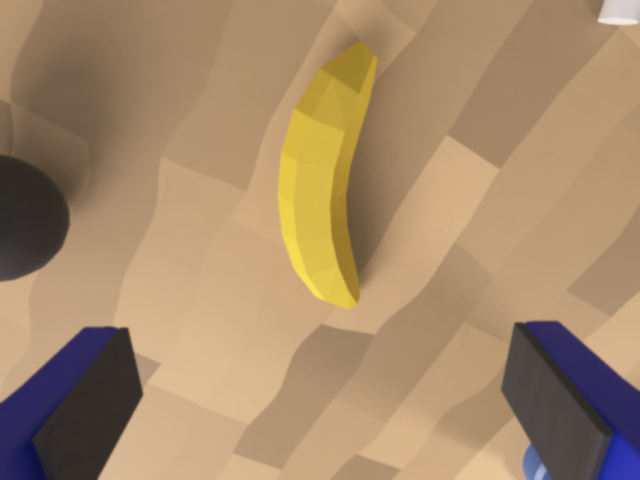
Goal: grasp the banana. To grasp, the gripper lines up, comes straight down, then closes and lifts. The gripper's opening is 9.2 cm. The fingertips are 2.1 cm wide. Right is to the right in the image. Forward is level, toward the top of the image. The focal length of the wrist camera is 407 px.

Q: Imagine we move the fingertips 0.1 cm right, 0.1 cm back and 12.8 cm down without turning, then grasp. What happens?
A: It's held firmly, and lifts cleanly.

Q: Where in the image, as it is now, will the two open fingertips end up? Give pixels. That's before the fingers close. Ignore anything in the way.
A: (237, 208) and (407, 205)
